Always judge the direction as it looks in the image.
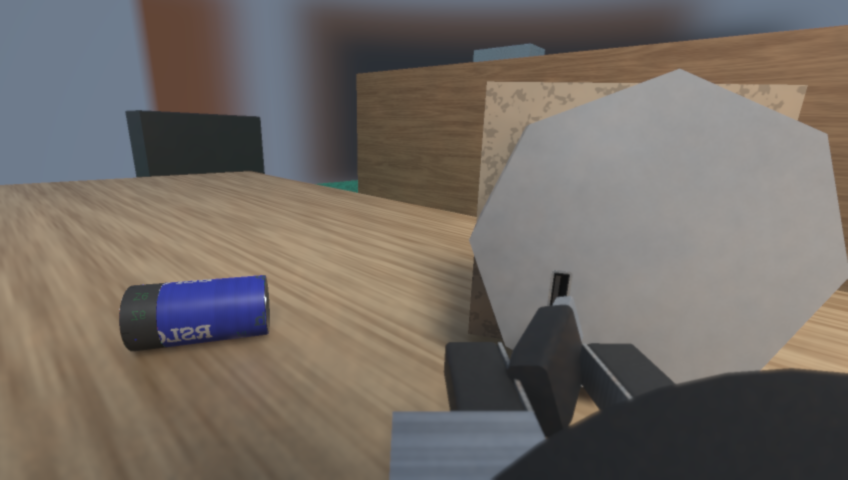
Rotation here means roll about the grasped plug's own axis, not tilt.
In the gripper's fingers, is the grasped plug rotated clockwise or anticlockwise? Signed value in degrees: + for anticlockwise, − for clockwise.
22
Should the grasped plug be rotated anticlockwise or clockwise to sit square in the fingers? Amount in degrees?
clockwise, 22°
